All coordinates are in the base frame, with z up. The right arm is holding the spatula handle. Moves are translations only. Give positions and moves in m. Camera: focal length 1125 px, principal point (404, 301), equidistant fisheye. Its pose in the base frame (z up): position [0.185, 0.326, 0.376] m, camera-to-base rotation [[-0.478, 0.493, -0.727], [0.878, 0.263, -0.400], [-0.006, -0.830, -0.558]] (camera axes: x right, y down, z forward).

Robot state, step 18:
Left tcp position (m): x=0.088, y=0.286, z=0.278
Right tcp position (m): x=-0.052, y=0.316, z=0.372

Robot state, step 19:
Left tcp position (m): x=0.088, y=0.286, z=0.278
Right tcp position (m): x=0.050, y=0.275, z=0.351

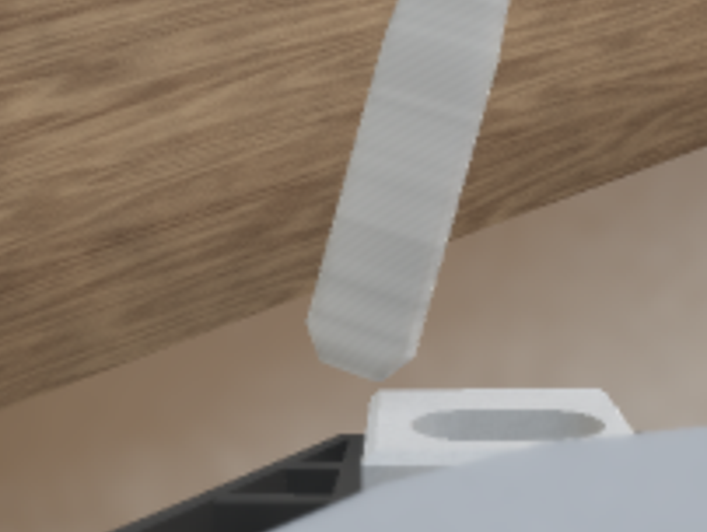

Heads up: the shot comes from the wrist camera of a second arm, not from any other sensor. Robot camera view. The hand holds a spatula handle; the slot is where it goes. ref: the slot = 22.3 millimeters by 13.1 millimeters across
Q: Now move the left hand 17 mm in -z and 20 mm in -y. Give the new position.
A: x=0.088, y=0.266, z=0.261
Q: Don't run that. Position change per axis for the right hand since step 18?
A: x=0.102, y=-0.041, z=-0.021
